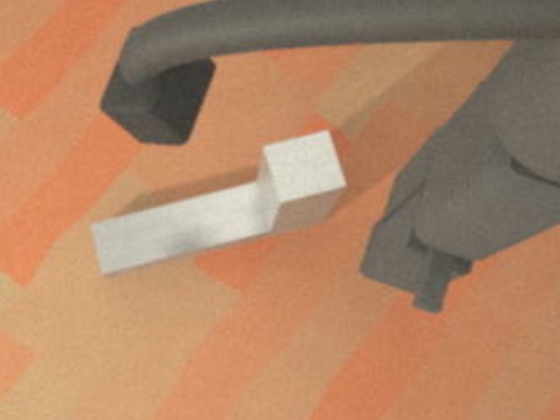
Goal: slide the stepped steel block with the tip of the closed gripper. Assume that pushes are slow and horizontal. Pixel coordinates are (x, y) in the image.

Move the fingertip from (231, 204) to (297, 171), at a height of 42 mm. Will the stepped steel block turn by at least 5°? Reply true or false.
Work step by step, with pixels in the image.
In the image, it goes mostly right.
The center of mass is at (247, 206). Projected to the push's height, it's at (249, 194).
The push's line passes through the center of mass.
Pushing right, through the center of mass, slides it with almost no turn.
Answer: false
